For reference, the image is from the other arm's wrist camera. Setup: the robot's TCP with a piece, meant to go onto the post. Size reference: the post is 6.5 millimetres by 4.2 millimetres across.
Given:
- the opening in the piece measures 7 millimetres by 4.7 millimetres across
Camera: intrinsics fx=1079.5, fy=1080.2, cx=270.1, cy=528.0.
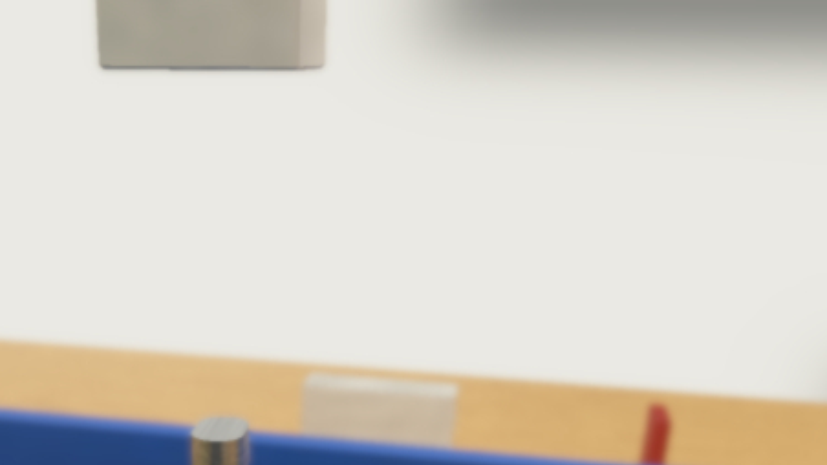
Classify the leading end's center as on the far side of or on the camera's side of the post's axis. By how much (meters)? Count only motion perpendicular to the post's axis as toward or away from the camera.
Far side, 0.0002 m
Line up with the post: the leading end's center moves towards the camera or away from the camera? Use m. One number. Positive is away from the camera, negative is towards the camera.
-0.0002
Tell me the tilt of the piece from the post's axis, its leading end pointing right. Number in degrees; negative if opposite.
+1
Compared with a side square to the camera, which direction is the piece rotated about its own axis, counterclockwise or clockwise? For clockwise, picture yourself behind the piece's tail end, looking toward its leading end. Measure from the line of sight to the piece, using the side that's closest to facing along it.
Clockwise
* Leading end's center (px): [220, 69]
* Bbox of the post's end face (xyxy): [190, 416, 249, 441]
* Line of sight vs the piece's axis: 89°
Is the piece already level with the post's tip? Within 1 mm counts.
No
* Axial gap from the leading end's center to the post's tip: 0.0259 m
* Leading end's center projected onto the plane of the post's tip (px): [219, 427]
